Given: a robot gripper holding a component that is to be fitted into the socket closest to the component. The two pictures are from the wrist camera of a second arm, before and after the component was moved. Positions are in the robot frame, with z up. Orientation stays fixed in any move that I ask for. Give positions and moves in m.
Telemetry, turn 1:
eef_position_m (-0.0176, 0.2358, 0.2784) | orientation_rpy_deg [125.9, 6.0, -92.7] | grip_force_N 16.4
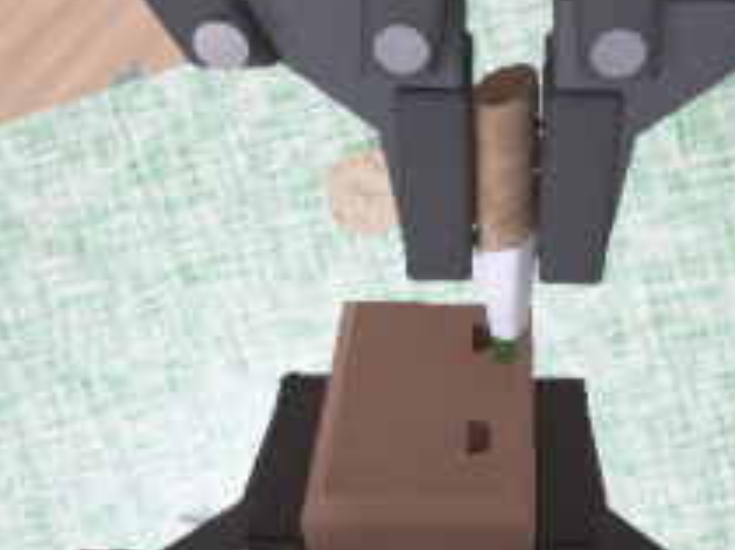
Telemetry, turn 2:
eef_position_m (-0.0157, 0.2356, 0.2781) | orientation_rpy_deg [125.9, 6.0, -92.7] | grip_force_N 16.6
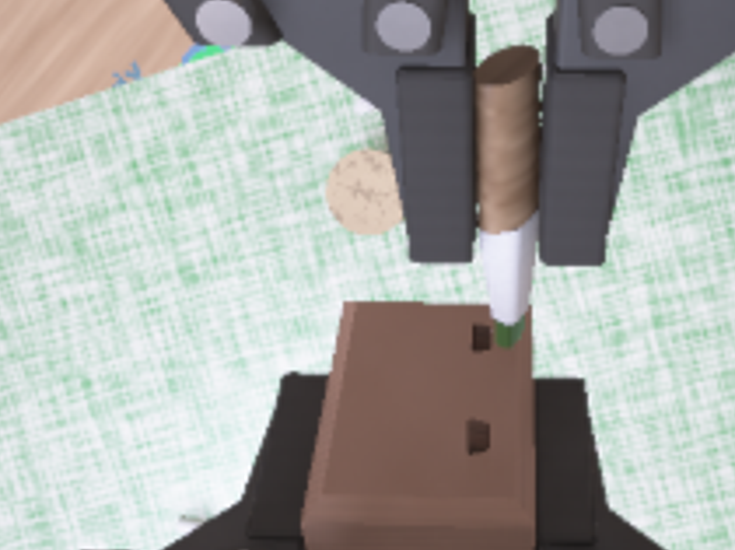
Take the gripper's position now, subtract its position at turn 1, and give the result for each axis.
(0.0019, -0.0002, -0.0003)
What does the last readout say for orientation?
[125.9, 6.0, -92.7]
